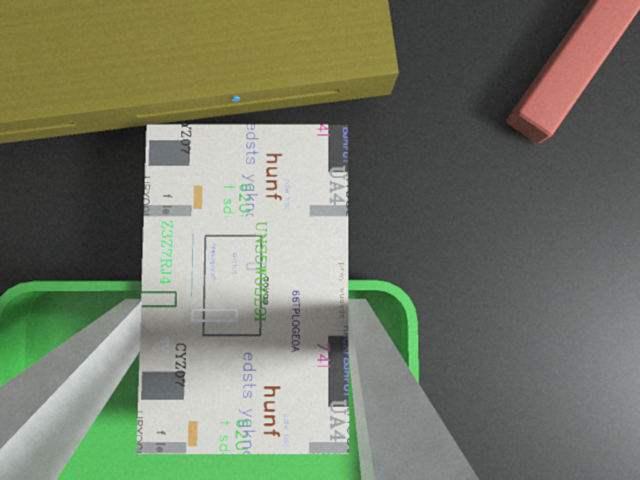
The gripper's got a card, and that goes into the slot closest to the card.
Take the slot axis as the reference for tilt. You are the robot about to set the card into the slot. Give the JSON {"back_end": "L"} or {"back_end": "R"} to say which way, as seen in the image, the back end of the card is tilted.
{"back_end": "L"}
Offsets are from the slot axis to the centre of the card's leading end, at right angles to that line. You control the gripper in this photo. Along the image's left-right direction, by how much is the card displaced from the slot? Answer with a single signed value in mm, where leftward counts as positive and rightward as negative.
-1.8 mm
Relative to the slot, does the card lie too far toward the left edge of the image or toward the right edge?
It lies too far toward the right edge.
